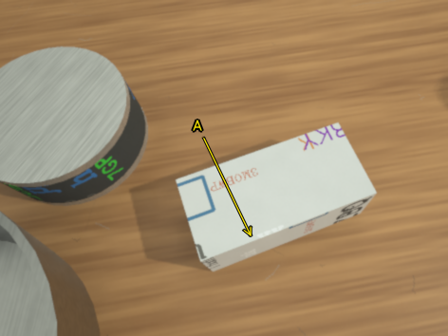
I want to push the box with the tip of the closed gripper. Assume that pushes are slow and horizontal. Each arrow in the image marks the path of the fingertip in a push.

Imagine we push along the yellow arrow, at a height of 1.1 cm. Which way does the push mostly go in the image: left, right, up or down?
down

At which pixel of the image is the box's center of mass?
[274, 197]

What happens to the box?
It slides, and turns counterclockwise by about 60° (seen from above).
